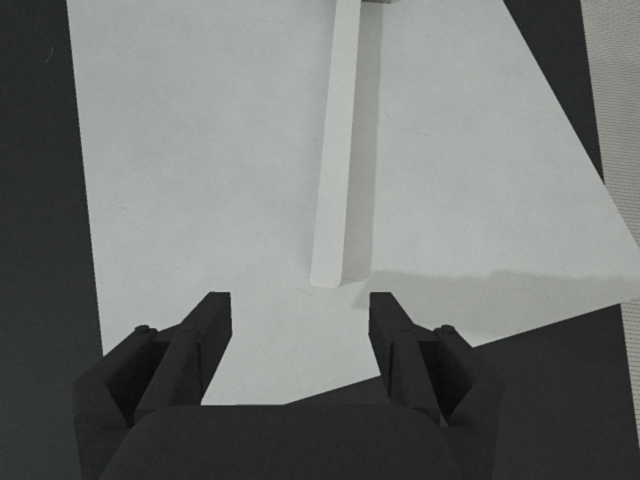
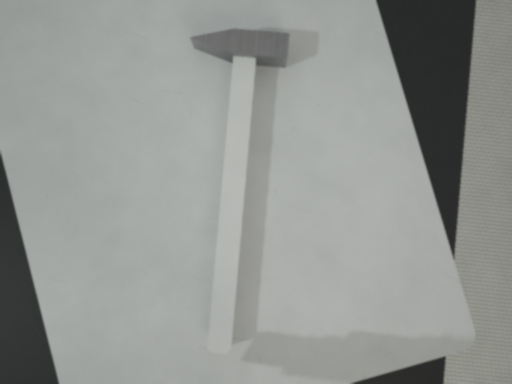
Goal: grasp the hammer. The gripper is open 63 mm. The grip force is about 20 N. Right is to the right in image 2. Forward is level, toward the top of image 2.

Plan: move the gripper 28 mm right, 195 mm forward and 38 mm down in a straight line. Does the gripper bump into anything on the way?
No
